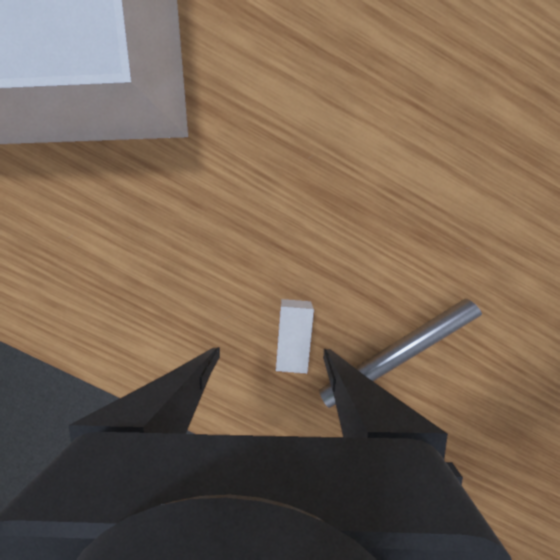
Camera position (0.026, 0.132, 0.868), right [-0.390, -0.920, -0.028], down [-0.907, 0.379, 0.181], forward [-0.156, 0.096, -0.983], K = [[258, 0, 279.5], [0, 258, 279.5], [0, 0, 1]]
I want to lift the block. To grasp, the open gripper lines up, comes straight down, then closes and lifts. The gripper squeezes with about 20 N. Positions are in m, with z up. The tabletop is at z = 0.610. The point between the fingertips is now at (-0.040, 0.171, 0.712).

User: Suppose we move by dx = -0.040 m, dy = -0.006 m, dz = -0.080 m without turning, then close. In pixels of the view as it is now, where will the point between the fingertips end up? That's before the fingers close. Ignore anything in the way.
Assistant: (298, 348)

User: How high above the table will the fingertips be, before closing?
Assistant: 0.023 m

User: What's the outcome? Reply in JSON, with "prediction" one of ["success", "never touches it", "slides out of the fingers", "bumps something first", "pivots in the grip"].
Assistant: {"prediction": "success"}

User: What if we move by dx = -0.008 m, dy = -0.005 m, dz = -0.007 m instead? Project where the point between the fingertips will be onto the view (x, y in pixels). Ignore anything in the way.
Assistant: (283, 355)

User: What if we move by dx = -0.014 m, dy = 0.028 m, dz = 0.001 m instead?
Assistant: (240, 386)

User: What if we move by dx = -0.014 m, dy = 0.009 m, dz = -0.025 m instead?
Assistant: (270, 357)

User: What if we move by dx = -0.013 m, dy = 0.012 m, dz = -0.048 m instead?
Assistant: (268, 344)
